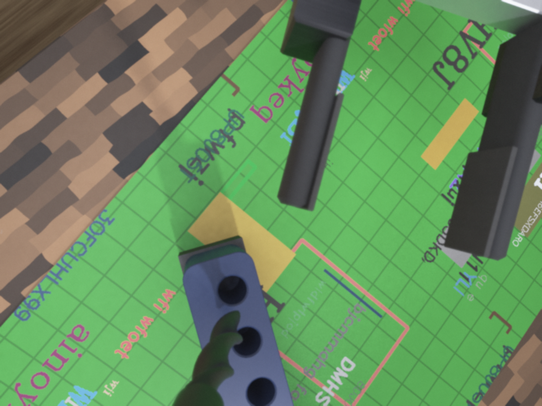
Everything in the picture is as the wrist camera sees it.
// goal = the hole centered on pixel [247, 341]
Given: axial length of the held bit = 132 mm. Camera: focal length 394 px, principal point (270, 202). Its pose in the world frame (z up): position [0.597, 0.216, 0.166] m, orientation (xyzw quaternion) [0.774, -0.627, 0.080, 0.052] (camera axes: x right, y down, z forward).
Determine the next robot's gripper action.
Tilt the held bit's rear end 11° right and 4° away from the camera, pivoting on its leading end. Shift the held bit 3.5 mm right and 13.6 mm away from the camera. Then slide it straight in.
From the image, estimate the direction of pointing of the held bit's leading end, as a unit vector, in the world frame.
[0.04, -0.19, -0.98]
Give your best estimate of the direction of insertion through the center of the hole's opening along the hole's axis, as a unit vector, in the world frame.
[0.00, 0.00, -1.00]
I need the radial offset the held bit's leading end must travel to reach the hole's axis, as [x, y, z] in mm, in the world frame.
[-9.8, -10.1, 0.0]
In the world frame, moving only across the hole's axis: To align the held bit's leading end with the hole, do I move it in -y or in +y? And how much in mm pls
10.1 mm -y
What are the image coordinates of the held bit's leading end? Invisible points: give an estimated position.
(231, 323)
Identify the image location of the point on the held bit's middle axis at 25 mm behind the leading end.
(224, 342)
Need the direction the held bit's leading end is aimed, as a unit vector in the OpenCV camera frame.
[0.01, 0.02, 1.00]
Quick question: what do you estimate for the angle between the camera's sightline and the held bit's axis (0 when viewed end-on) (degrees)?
17
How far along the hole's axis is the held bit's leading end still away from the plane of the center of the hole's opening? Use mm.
10.3 mm
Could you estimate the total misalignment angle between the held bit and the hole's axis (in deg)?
11
